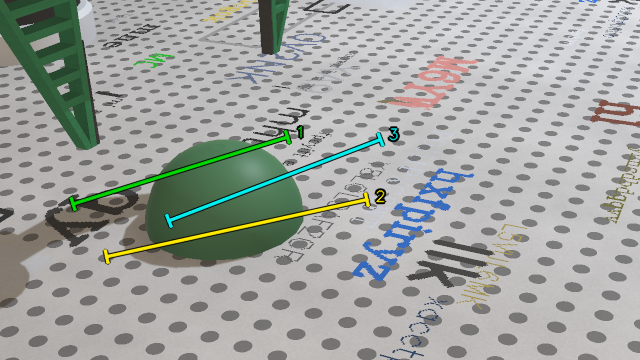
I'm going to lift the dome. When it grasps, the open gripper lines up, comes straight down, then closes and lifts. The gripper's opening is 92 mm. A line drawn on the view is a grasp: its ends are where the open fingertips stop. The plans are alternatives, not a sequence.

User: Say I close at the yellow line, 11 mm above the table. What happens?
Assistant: It slips out as the fingers close.

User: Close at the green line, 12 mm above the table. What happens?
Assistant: It slips out as the fingers close.
